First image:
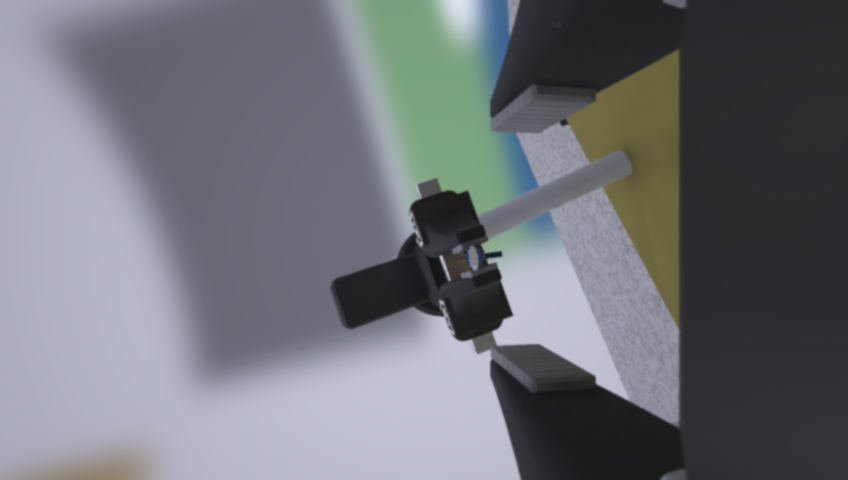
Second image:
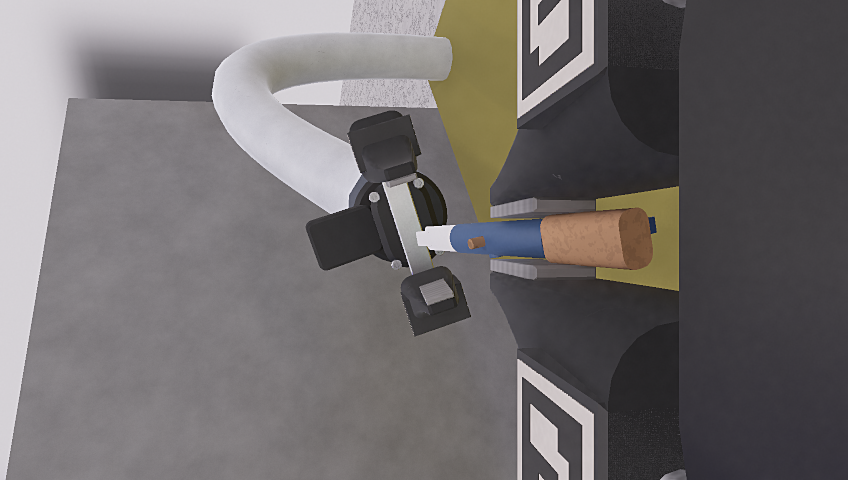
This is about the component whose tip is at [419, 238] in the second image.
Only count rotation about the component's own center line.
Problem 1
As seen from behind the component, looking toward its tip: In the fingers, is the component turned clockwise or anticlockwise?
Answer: Anticlockwise
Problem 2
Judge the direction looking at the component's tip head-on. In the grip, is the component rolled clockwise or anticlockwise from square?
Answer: Clockwise
